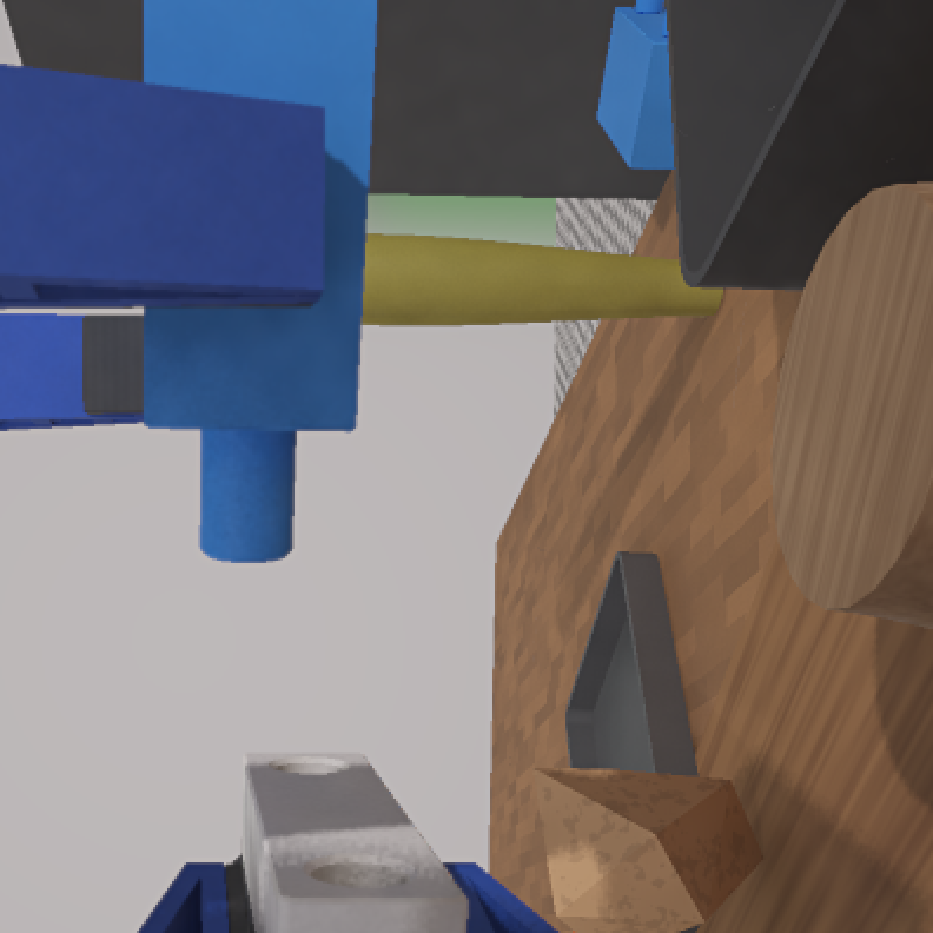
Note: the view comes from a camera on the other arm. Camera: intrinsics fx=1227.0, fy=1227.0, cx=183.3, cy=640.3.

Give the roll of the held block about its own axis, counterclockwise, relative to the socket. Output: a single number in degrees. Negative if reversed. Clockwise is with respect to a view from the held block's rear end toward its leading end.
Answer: -2

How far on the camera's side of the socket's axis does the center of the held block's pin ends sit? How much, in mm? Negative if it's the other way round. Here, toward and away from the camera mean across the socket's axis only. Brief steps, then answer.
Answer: Leading end at x=244, y=509, socket at x=330, y=808
Gap along the axis ≈ 33.8 mm
Pushed straight in, it lands at x=243, y=799
Its miss has a component of 7.5 px farther from the camera
Scale that way ≈ 2.08 px/mm
Offset = 7.5 / 2.08 = 3.6 mm
Answer: -3.6

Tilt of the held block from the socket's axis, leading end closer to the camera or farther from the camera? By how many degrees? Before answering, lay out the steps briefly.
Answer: If it were straight, the held block would be seen about 90° from end-on
It's seen about 80° from end-on
Its rear end leans 90 - 80 = 10° closer to the camera, so its leading end points farther from the camera
Answer: 10° farther

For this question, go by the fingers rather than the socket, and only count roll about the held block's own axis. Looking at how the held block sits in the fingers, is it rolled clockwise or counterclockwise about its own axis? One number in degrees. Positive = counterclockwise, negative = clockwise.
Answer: -2

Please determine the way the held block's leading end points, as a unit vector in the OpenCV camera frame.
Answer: [-0.01, 0.96, 0.29]

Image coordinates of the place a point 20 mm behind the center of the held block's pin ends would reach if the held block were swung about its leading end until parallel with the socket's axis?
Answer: x=245, y=330

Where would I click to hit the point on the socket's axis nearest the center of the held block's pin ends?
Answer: x=334, y=509

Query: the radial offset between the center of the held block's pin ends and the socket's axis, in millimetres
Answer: 10.6
